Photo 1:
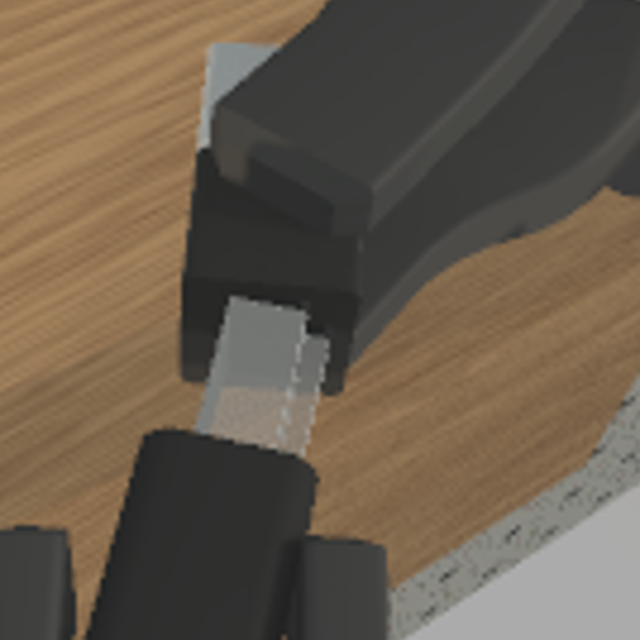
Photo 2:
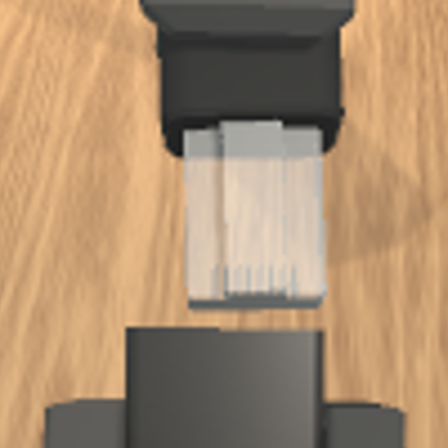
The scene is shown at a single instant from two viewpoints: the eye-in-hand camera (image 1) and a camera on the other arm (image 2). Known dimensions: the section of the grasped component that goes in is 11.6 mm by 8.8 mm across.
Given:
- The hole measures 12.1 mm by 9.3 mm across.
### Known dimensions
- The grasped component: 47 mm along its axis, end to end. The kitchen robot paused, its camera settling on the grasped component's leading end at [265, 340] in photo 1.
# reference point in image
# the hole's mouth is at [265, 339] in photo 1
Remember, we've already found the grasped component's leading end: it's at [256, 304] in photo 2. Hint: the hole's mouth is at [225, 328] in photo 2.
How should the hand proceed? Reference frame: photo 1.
Tilt the grasped component's rear end 8.3 degrees right, pivoting on its tip. Move the grasped component 2.6 mm farther from the camera. Then guide it straight in.
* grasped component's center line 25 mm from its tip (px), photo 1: [201, 589]
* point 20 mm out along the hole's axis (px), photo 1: [251, 529]
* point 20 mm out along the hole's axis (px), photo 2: [228, 99]
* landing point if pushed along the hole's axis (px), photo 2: [255, 329]
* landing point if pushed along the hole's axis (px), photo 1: [267, 321]
